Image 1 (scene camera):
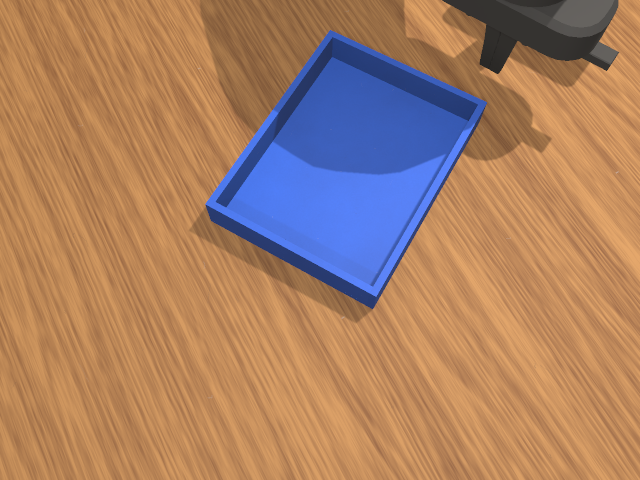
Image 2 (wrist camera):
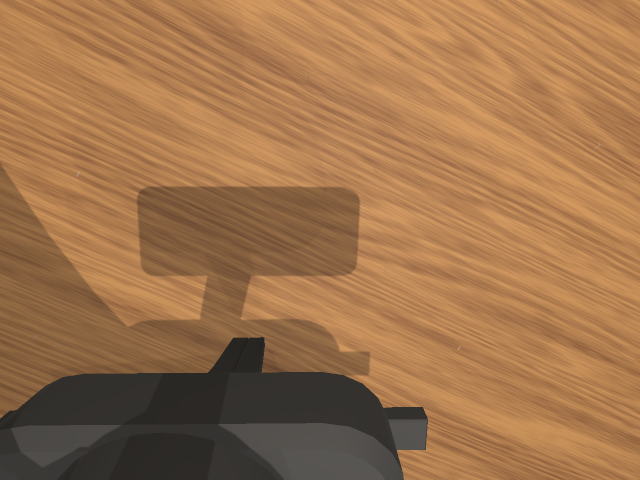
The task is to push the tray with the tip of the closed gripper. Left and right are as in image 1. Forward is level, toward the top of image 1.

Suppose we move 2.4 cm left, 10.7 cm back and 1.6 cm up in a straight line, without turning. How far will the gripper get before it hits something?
About 3.0 cm
